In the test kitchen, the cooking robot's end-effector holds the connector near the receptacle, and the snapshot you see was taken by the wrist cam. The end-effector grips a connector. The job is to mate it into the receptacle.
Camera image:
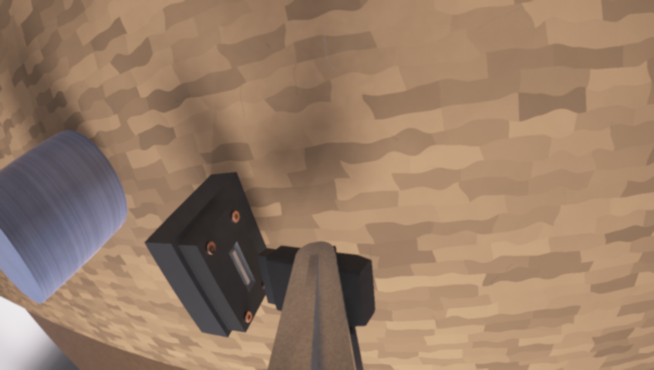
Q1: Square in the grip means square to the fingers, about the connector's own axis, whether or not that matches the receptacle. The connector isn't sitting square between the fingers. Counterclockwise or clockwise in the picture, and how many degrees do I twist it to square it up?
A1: Counterclockwise, 15°

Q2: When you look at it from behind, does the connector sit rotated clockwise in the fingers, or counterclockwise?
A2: clockwise

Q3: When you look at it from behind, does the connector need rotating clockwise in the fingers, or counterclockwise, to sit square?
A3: counterclockwise

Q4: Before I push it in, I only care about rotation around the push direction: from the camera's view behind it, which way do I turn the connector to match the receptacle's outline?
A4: Counterclockwise

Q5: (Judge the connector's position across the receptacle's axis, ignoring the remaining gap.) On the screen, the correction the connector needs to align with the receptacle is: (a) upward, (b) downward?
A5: (a) upward

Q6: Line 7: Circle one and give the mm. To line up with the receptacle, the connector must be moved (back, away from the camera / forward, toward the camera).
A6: Forward, toward the camera, 1.7 mm

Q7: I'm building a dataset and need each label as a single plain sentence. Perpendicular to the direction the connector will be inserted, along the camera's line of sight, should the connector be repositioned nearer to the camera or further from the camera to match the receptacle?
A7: It should be repositioned nearer to the camera.

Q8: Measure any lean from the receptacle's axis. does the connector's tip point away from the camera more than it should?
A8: yes

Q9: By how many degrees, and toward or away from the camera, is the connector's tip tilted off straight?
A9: 7 degrees, away from the camera.

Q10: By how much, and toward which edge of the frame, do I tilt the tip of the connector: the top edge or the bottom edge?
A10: 6° toward the bottom edge

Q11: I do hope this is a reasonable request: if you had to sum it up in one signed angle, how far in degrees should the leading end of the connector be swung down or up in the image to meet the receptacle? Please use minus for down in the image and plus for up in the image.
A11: -6°
